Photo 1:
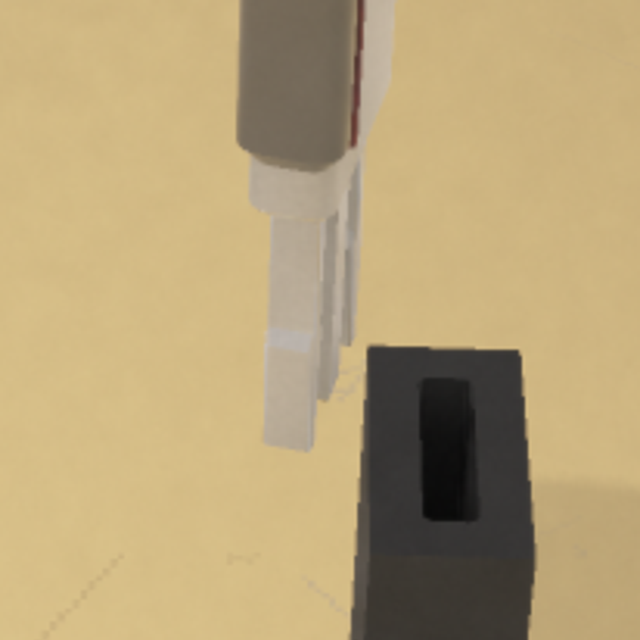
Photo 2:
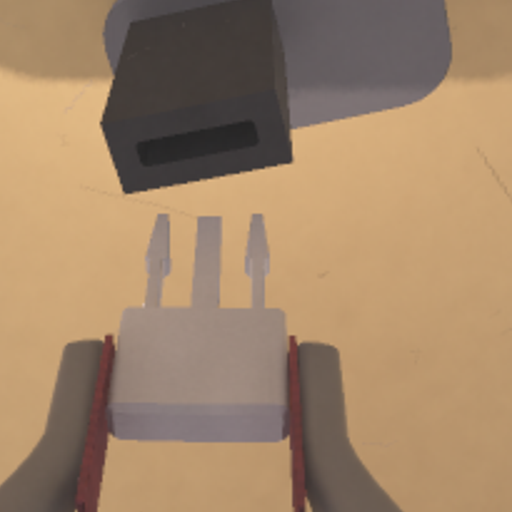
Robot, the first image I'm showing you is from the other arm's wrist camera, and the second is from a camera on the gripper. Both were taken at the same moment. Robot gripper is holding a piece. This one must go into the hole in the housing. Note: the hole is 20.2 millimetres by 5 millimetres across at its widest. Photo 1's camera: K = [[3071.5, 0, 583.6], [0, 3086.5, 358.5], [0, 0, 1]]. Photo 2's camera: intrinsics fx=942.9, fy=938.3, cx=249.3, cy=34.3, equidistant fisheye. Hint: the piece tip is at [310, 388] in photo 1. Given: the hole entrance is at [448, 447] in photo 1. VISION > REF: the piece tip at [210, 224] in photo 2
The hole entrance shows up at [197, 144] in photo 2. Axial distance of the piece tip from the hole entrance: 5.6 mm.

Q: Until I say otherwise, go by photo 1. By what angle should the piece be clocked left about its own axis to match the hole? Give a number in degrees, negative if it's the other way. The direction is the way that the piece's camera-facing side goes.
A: -13
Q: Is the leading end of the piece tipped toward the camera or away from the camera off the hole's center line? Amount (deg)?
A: 0 degrees
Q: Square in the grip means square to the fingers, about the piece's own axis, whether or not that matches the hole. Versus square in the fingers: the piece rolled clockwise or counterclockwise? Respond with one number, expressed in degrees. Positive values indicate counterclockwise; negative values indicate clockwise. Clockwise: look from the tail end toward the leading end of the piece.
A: 0
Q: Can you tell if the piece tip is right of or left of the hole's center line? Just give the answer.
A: Left
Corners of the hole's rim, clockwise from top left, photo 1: [418, 377], [472, 379], [480, 522], [422, 520]
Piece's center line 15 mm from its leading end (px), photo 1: [316, 246]
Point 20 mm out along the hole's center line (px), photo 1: [463, 262]
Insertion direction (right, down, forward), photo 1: [-0.09, 0.80, 0.60]
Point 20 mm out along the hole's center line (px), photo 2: [190, 212]
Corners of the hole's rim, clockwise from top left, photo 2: [134, 142], [253, 119], [260, 145], [142, 167]
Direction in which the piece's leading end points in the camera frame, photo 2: [0.00, -0.40, 0.92]
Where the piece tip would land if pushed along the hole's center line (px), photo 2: [211, 205]
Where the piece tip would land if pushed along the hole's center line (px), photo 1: [307, 438]
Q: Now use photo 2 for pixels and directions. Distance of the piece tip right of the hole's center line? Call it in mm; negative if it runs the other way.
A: 3.2
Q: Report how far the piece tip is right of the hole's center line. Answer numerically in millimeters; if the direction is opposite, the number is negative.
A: 3.2
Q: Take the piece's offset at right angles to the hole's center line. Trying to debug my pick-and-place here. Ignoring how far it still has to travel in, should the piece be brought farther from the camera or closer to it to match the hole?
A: Closer
